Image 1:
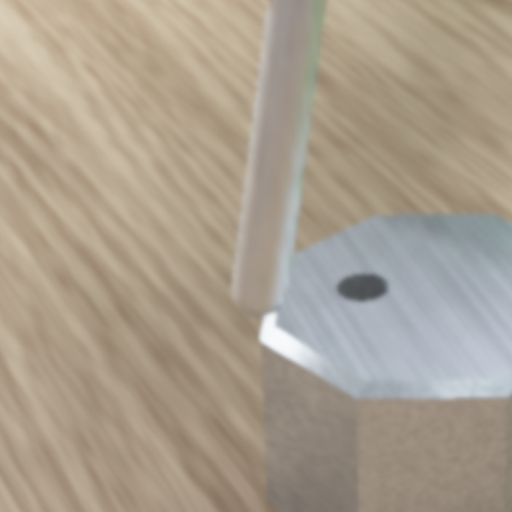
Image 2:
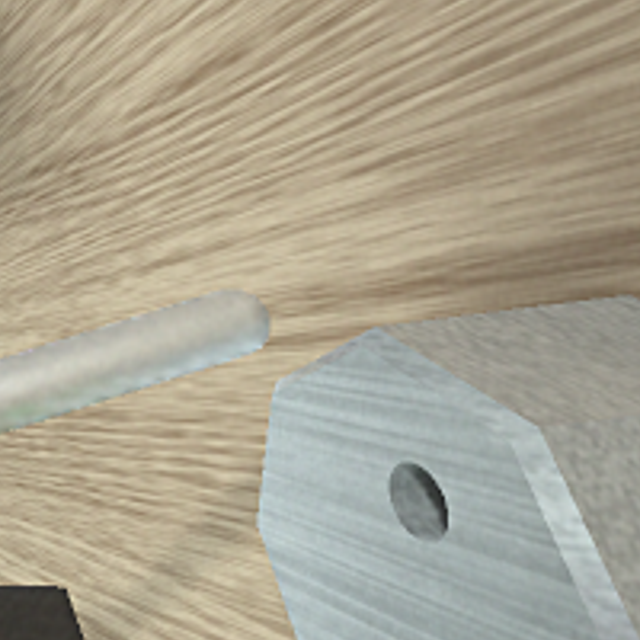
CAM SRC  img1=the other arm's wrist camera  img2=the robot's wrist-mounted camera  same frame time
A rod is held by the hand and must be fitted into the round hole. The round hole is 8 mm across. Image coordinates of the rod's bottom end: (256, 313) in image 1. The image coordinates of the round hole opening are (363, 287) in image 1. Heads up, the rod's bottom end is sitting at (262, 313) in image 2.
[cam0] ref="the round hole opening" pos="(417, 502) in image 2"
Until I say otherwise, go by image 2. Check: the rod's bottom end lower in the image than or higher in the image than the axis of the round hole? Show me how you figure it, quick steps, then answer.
Tip at (262, 313), round hole at (417, 502)
Gap along the axis ≈ 6.7 mm
Pushed straight in, it lands at (320, 306)
Its miss has a component of 208.3 px up in the image
Scale that way ≈ 9.75 px/mm
Offset = 208.3 / 9.75 = 21.4 mm
Answer: higher
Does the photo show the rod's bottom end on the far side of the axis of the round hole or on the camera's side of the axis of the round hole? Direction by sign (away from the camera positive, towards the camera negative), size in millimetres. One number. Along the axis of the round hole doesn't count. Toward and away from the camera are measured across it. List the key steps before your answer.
Image 2: tip at (262, 313), round hole at (417, 502)
Image 1: tip at (256, 313), round hole at (363, 287)
Let g be the gap along the axis, d the offset away from image 2's camera, and s the offset downward in image 2
s ≈ -21.4 mm
In image 2 it looks 8.1 mm out along the axis: 0.82 g + 0.56 d + 0.06 s = 8.1
In image 1 it looks -3.1 mm out along the axis: 0.85 g - 0.45 d + 0.27 s = -3.1
Solving: g = 6.8 mm, d = 6.8 mm
Answer: 6.8
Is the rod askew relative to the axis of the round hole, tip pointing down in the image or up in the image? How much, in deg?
up, 10°
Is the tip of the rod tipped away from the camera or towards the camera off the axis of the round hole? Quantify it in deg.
away, 1°
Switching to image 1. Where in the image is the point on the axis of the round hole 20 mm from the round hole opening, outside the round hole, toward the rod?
(361, 168)
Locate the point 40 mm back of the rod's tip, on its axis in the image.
(292, 42)
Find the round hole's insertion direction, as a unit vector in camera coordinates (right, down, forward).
[-0.03, 0.94, 0.33]
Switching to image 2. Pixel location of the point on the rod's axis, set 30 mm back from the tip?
(14, 391)
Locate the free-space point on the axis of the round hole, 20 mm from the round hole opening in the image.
(225, 527)
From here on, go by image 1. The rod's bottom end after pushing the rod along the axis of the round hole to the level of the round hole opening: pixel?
(258, 355)
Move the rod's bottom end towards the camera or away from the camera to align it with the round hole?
away
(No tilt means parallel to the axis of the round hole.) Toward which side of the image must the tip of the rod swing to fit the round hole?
Right
